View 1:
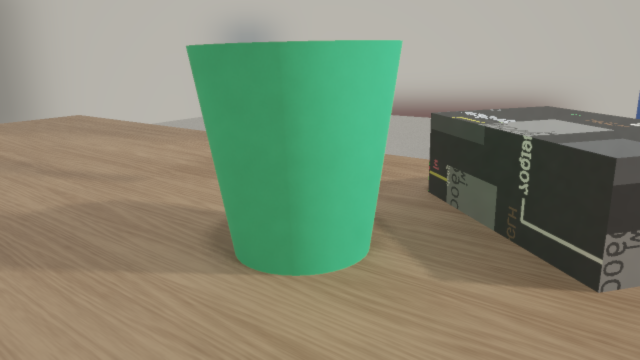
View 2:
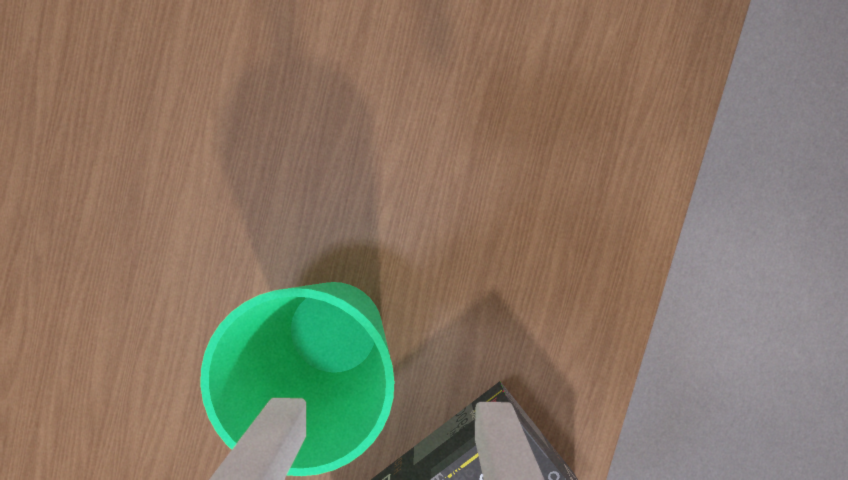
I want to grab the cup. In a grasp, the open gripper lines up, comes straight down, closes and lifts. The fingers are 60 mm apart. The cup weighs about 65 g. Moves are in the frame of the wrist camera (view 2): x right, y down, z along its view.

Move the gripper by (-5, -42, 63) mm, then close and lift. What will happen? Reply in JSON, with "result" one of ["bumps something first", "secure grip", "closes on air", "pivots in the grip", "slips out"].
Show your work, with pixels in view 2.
Open fingertips: (329, 283) and (451, 285)
Their height above the table: 50 mm
Way in: a finger hits the cup at (293, 287).
Answer: {"result": "bumps something first"}
